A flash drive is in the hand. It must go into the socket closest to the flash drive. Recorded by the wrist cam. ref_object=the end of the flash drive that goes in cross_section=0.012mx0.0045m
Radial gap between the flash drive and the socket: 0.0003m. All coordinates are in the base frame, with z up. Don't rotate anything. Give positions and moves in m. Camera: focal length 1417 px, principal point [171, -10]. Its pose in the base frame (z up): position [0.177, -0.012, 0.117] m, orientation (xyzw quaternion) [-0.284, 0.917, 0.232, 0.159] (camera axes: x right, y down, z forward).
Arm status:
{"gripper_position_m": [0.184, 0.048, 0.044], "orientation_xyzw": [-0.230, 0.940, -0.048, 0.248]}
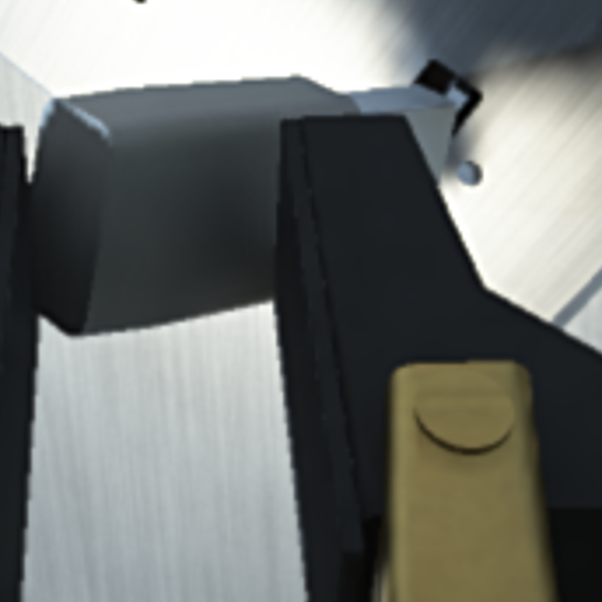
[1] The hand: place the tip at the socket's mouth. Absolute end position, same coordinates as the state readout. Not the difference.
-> [0.186, 0.048, 0.040]
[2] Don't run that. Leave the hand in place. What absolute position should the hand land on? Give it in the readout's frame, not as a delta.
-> [0.184, 0.048, 0.044]
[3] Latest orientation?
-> [-0.230, 0.940, -0.048, 0.248]
